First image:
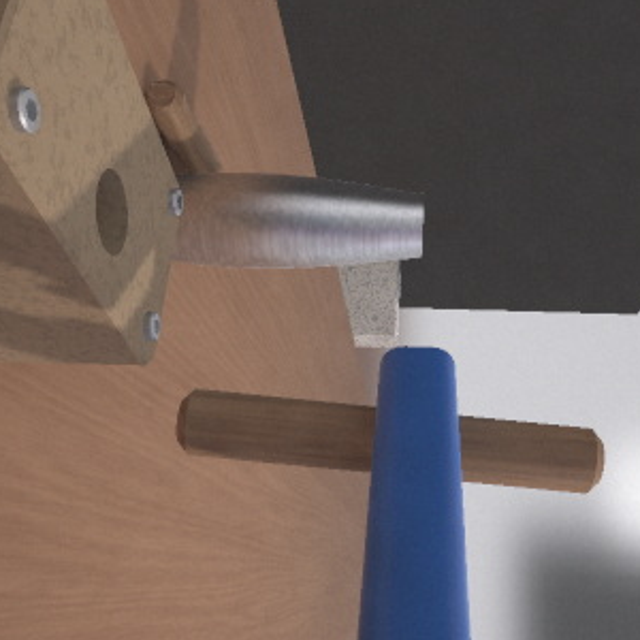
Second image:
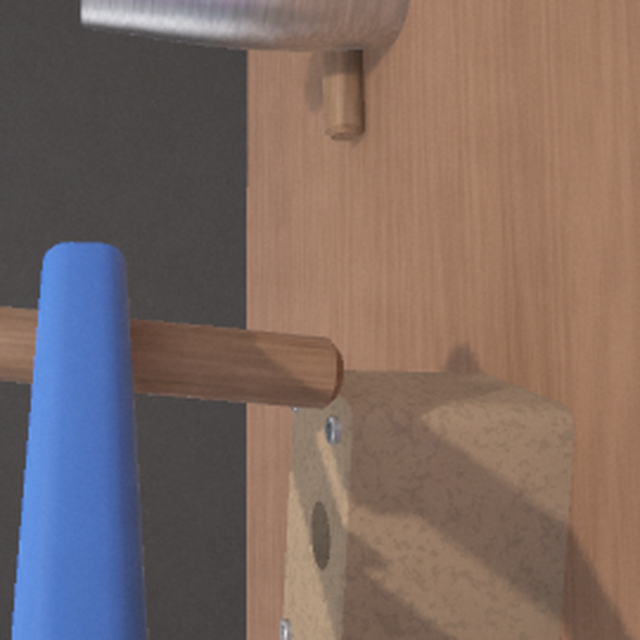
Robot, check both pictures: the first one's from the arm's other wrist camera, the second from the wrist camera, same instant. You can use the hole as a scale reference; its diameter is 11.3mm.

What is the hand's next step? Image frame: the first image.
Swing the gripped pin's back end 4.3° toward the top of the picture and 2.7° to the near side, pivoting on its tip. Shift the gripped pin 29.6 mm toward the top of the picture and 18.6 mm to the near side. Then slide it straight in.
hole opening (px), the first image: (112, 212)
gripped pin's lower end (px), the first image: (182, 420)
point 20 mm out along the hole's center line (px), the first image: (263, 216)
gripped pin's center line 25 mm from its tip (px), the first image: (339, 436)
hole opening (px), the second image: (320, 535)
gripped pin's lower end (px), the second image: (334, 374)
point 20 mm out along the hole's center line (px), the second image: (201, 532)
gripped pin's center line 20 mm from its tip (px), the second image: (199, 361)
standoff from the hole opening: 4.1 mm
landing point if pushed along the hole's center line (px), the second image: (362, 374)
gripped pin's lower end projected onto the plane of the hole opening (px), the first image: (156, 420)
